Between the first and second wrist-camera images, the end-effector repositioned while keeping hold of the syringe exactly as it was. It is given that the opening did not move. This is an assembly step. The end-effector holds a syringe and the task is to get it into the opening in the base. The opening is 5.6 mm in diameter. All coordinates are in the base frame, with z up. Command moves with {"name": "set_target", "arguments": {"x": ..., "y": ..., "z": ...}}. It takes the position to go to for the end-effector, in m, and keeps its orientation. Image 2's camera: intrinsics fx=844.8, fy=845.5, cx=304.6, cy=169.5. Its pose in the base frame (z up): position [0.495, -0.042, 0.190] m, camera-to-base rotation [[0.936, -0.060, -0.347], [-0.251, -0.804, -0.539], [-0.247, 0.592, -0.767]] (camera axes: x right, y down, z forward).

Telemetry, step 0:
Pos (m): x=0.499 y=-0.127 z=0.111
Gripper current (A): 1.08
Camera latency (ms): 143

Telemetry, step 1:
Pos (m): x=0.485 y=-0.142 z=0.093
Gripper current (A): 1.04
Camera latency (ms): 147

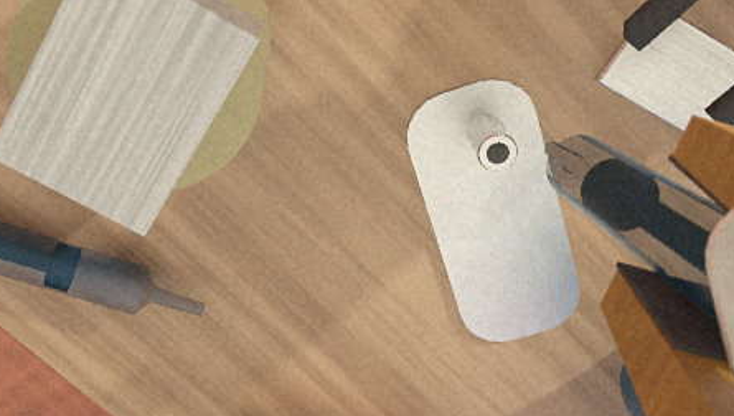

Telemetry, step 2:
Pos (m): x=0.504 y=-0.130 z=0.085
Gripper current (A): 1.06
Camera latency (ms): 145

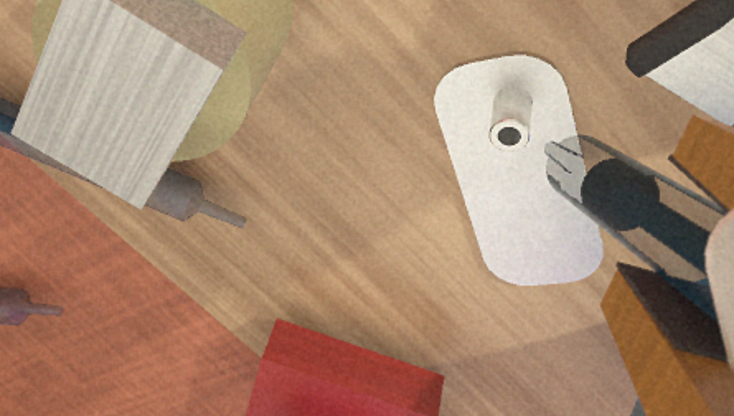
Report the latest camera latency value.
145 ms
